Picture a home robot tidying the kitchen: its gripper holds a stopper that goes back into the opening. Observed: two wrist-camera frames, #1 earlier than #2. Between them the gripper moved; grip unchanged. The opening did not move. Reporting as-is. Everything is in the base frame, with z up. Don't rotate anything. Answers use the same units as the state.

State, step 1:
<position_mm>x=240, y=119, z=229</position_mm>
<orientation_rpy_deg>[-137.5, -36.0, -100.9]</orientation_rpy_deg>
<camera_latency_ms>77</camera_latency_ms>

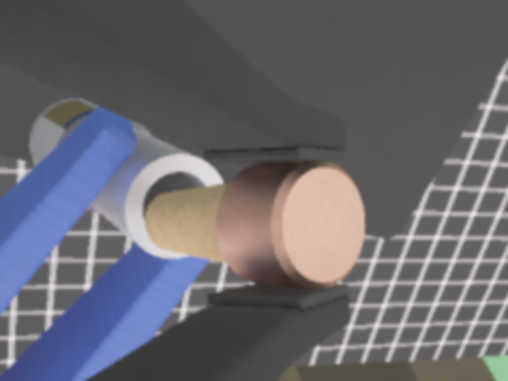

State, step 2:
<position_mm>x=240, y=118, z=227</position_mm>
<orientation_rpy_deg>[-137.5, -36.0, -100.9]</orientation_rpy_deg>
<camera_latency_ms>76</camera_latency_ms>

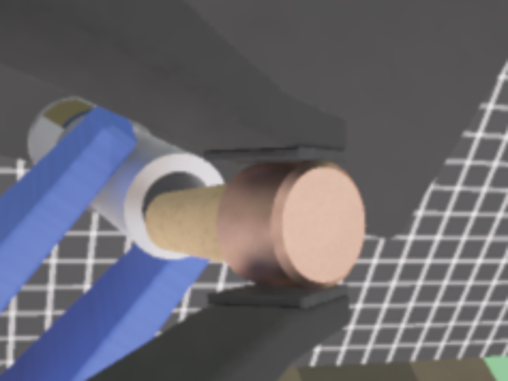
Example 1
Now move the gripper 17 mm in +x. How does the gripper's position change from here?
x=17, y=0, z=0

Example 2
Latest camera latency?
76 ms
